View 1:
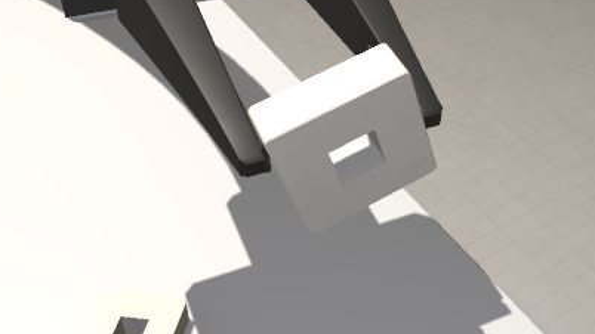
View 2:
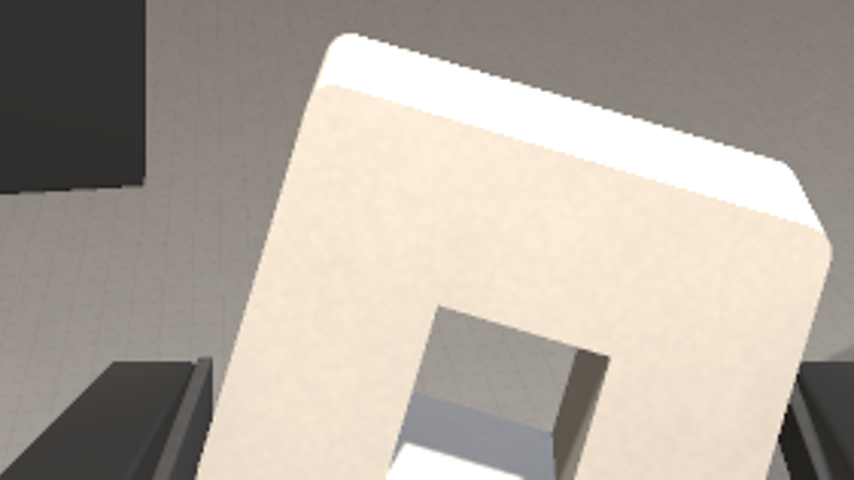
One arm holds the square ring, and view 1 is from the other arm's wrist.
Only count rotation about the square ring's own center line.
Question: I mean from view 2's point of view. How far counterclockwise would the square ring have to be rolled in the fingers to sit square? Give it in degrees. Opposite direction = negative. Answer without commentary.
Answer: 17
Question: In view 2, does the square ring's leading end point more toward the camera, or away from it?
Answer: Away
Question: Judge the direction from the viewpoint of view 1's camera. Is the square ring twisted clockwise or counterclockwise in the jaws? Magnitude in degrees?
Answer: Counterclockwise, 17°
